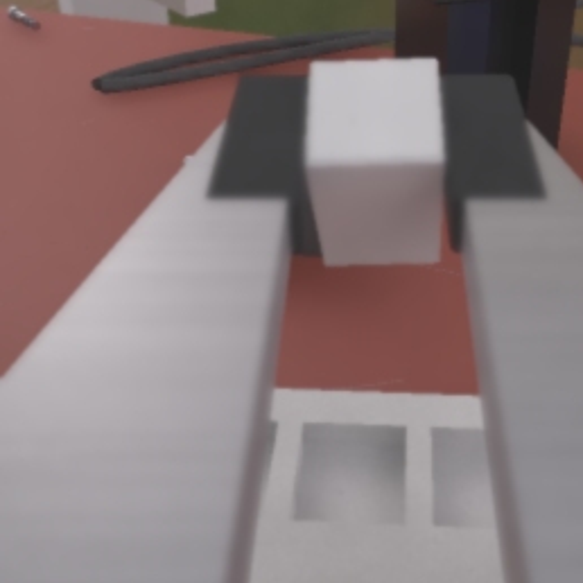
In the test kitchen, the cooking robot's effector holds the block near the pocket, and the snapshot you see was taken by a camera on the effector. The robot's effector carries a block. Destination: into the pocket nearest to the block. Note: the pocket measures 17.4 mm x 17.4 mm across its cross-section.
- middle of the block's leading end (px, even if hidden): [381, 216]
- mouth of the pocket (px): [351, 470]
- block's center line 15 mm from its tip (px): [376, 151]
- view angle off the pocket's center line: 35.1°
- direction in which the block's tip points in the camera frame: [0.04, 0.61, 0.79]
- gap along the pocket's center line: 46.6 mm
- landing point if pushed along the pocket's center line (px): [377, 442]
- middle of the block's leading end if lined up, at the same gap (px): [348, 240]
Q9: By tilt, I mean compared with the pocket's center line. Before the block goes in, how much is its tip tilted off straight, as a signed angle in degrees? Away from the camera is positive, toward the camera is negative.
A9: +21.4°
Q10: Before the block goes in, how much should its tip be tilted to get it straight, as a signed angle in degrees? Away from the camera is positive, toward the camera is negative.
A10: -21.4°
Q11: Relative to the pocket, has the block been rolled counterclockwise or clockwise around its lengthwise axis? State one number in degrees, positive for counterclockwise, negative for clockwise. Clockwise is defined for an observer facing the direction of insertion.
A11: +2.3
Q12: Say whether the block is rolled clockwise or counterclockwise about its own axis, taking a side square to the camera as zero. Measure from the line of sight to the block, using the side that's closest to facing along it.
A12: clockwise
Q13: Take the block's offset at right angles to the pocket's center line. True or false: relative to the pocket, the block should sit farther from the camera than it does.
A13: False
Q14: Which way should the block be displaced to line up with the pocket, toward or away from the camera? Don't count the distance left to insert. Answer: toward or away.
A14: toward
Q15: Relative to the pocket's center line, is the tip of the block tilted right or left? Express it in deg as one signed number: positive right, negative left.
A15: +3.1
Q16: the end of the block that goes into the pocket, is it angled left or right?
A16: right
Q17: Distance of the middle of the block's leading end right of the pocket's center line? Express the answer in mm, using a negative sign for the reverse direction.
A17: +4.3
